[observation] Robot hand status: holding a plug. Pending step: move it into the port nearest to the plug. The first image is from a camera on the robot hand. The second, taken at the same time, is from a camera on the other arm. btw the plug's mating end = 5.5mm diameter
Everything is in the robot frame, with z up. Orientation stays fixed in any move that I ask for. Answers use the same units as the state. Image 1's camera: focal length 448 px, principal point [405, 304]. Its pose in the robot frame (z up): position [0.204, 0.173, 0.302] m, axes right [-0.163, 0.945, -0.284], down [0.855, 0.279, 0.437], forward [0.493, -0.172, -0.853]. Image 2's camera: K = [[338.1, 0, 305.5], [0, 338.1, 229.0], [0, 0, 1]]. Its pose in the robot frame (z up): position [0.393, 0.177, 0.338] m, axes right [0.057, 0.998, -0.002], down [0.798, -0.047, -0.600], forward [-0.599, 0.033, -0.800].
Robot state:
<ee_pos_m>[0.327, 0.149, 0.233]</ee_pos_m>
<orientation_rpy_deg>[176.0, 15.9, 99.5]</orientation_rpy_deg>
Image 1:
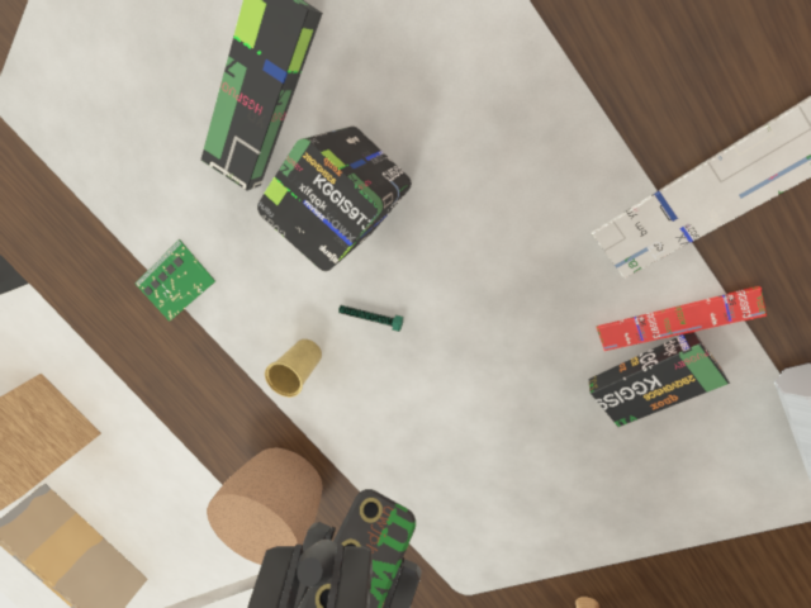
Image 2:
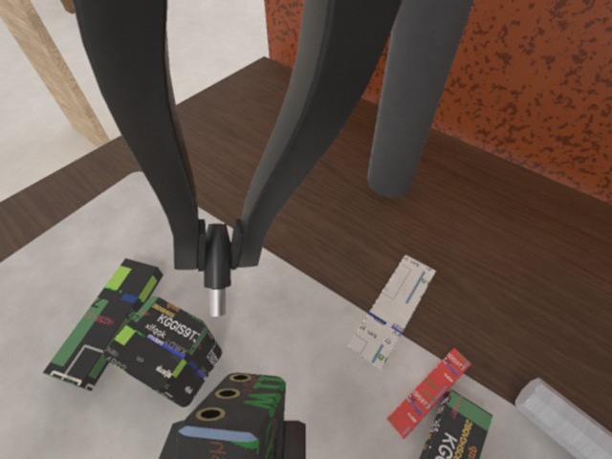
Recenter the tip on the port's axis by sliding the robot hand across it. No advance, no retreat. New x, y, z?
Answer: [0.327, 0.154, 0.232]
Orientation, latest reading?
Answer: [176.0, 15.9, 99.5]
